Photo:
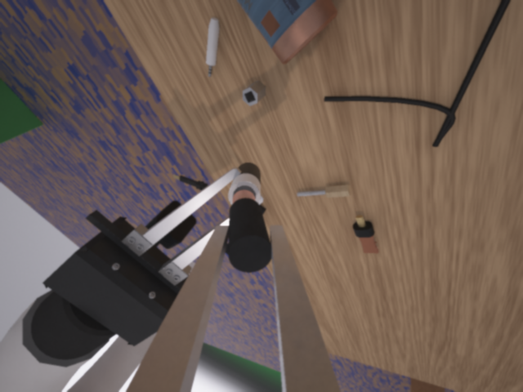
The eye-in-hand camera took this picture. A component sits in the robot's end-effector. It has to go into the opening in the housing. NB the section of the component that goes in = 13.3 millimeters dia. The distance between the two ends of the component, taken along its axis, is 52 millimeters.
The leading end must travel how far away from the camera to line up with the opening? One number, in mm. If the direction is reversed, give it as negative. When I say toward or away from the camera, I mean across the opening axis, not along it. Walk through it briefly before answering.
Leading end at (243, 200), opening at (244, 196)
Gap along the axis ≈ 6.2 mm
Pushed straight in, it lands at (244, 196)
Its miss has a component of 0.1 px toward the camera
Scale that way ≈ 1.54 px/mm
Offset = 0.1 / 1.54 = 0.1 mm
Final answer: 0.1

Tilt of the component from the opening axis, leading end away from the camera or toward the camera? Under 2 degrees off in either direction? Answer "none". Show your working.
If it were straight, the component would be seen about 22° from end-on
It's seen about 23° from end-on
Its tail end leans 23 - 22 = 1° away from the camera, so its leading end points toward the camera
Final answer: none

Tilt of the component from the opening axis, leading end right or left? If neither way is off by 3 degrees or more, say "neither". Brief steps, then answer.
Leading end at (243, 200)
50 mm back along its center line: (250, 250)
If it were straight, that would be at (235, 248)
The difference has a component of 15.0 px right
At about 2.61 px/mm, that's 15.0 / 2.61 = 5.7 mm
Its tail end leans asin(5.7 / 50) = 7° that way, so its leading end points left
Final answer: left

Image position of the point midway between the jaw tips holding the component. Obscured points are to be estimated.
(249, 229)

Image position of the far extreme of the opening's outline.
(242, 207)

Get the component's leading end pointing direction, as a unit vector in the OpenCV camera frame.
[-0.12, -0.37, 0.92]

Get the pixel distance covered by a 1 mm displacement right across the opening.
1.7
